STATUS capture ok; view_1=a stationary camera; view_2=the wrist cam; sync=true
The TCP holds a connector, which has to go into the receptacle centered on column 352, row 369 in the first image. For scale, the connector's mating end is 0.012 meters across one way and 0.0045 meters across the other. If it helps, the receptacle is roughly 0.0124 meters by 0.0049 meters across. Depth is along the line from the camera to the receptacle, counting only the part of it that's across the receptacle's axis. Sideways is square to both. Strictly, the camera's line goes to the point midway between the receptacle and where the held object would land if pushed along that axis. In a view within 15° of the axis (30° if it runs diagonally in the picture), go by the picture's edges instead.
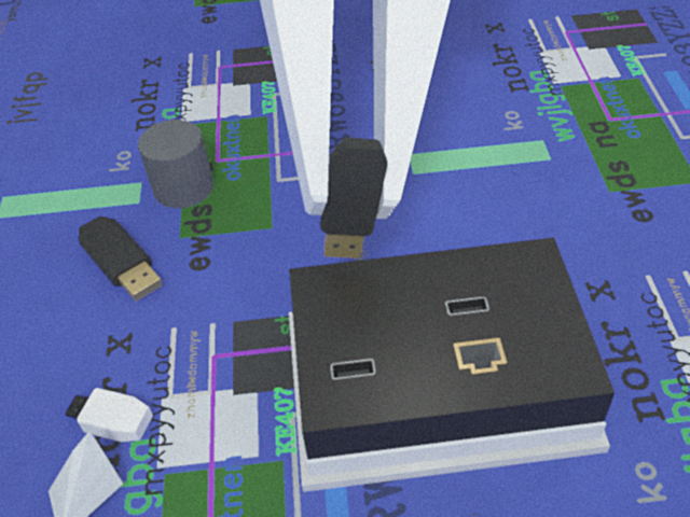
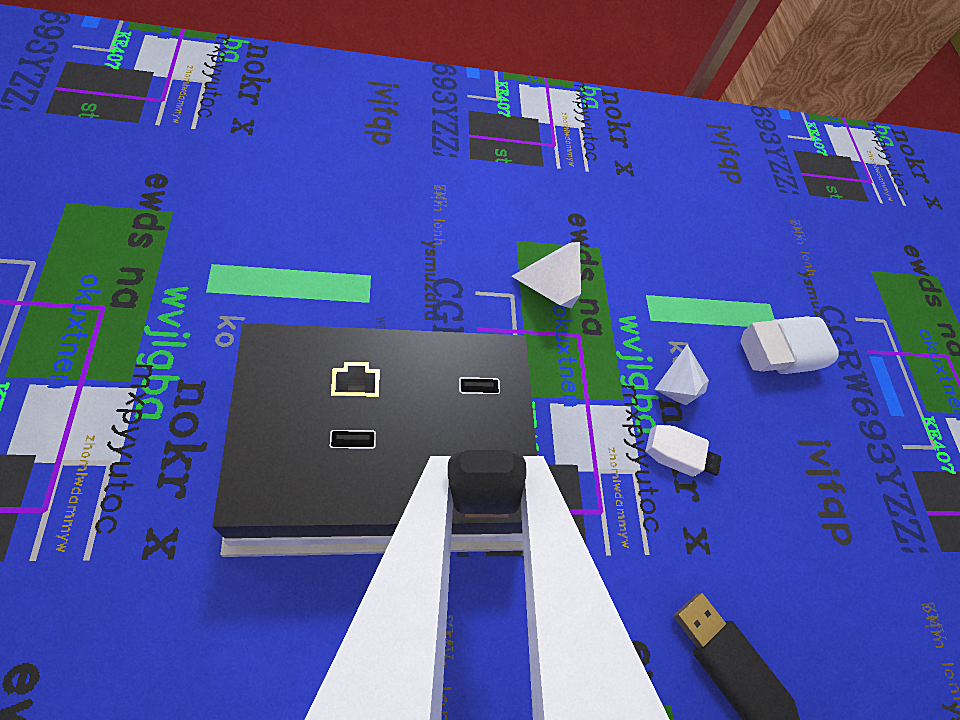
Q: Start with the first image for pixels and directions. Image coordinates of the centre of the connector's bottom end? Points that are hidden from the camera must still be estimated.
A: (341,253)
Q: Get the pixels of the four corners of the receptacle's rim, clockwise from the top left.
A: (331,364), (372,359), (374,373), (333,378)
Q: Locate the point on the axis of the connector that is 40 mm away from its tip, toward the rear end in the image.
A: (358,160)
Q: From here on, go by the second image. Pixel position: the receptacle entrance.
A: (479,385)
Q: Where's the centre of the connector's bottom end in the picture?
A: (486,509)
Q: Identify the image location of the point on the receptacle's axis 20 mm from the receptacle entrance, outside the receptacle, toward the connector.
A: (491,357)
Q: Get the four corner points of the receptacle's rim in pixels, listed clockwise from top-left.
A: (460,378), (498,379), (499,393), (460,392)
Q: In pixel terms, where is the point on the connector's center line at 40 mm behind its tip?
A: (486,469)
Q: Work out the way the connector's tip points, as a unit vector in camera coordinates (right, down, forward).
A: [0.01, 0.44, 0.90]
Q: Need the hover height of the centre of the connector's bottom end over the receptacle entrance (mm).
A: 7.0 mm
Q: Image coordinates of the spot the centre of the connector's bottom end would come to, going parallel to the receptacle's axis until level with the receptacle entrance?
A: (482,515)
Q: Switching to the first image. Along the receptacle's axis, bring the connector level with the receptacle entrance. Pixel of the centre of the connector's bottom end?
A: (342,267)
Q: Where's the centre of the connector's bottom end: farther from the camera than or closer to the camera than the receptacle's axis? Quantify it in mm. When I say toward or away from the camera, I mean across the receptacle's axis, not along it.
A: farther, 41.2 mm
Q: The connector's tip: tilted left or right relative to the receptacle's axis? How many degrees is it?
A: left, 11°
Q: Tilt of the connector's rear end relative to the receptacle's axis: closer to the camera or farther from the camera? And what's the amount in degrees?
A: farther, 1°
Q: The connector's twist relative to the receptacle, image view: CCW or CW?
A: CW
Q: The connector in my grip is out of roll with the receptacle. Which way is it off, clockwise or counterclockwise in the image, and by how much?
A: Clockwise, by 3°.
